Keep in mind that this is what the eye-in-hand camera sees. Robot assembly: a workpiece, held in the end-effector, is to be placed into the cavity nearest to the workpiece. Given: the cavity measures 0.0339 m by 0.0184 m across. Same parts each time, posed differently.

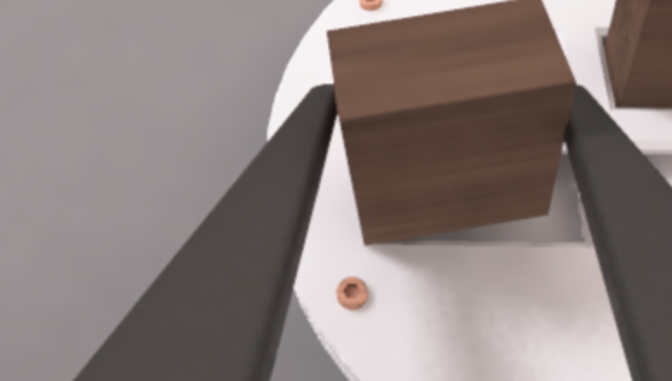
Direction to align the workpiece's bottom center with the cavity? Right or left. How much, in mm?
Right, 6.2 mm
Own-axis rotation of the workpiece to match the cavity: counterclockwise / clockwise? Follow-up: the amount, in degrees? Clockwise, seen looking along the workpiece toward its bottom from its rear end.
Clockwise, 11°
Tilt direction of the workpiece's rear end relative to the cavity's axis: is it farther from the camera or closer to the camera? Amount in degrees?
0°
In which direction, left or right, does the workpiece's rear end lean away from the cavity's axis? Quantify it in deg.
0°
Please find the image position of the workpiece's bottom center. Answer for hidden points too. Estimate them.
(446, 189)

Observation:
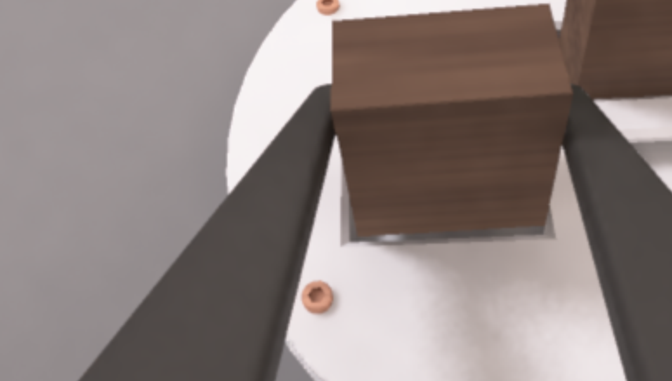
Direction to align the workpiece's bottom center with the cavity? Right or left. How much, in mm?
Left, 0.7 mm
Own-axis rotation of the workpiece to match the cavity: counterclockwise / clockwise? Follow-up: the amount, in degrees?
Clockwise, 1°
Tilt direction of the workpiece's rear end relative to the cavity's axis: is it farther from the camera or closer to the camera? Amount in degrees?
0°
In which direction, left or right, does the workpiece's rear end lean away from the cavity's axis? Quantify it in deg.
0°
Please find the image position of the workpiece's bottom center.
(445, 189)

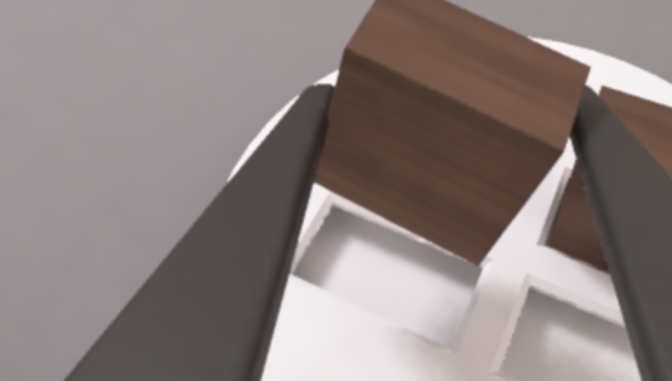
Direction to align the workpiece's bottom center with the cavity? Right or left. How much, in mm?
Left, 4.0 mm
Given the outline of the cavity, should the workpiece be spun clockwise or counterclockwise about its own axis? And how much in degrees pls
Clockwise, 2°
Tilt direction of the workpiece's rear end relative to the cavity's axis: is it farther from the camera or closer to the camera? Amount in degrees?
Closer, 5°
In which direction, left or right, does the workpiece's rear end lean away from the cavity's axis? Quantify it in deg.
Right, 12°
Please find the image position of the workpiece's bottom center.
(410, 186)
